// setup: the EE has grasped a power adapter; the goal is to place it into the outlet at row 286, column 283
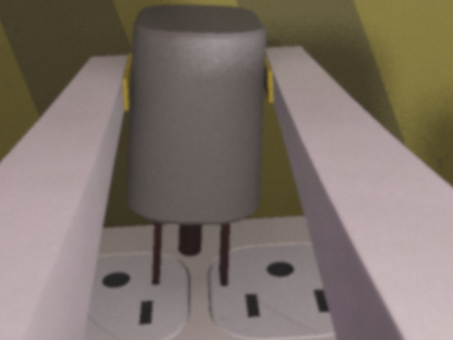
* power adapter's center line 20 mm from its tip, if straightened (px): (185, 167)
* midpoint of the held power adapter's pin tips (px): (189, 266)
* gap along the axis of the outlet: 0.8 mm
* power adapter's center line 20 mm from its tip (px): (193, 164)
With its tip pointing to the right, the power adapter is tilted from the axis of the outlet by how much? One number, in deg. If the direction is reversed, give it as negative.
-4
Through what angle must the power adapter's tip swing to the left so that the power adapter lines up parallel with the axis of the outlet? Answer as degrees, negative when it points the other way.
-4
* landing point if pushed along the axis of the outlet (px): (189, 270)
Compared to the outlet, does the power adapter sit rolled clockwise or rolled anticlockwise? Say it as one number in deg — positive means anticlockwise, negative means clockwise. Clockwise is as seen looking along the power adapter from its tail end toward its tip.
0
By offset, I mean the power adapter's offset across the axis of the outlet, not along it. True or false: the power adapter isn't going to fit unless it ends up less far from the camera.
True
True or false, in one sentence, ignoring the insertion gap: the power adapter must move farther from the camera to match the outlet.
False, it must not move farther from the camera.
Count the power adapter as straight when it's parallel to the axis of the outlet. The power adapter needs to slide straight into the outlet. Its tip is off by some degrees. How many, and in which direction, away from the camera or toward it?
5 degrees, toward the camera.
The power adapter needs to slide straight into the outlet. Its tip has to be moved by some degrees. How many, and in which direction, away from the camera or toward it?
5 degrees, away from the camera.
